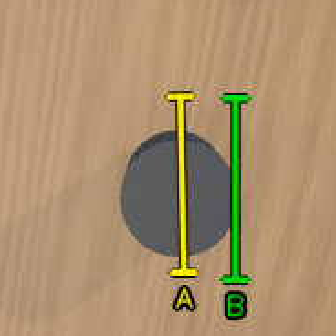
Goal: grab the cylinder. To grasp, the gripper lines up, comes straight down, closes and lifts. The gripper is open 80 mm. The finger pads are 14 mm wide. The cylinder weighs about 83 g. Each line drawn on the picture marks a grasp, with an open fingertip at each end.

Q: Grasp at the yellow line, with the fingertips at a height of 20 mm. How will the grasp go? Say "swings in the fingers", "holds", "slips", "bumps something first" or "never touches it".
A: holds
